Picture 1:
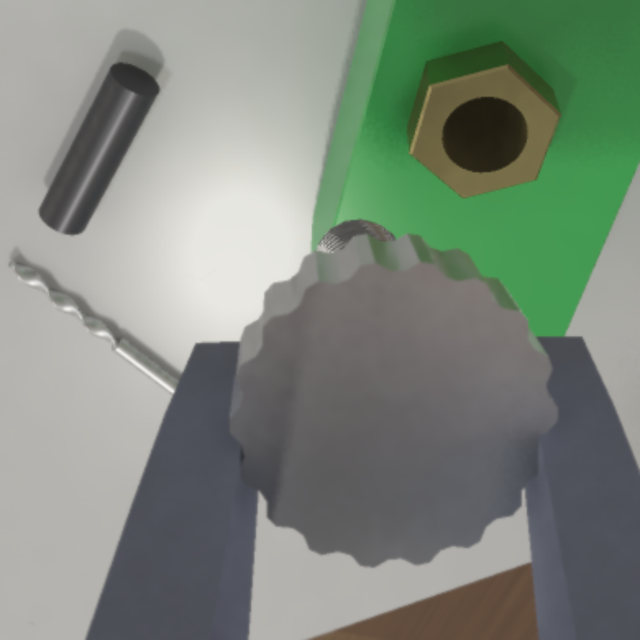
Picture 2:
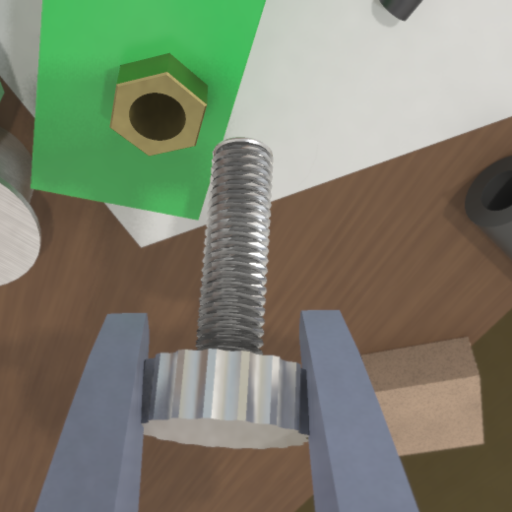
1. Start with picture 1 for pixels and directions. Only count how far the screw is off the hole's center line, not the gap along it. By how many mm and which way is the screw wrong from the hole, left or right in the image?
19.3 mm left
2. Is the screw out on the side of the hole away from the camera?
Yes
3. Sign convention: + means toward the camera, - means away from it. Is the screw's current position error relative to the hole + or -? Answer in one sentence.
The error is -.
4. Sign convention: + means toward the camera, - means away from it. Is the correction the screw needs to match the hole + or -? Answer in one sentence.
The correction is +.
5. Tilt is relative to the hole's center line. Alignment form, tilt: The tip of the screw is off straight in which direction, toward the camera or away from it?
The tip is off straight by 20° away from the camera.
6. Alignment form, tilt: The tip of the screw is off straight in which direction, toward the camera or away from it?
The tip is off straight by 20° away from the camera.
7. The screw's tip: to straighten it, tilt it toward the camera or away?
Toward, by 20°.
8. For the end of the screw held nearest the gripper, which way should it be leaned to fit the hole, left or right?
left
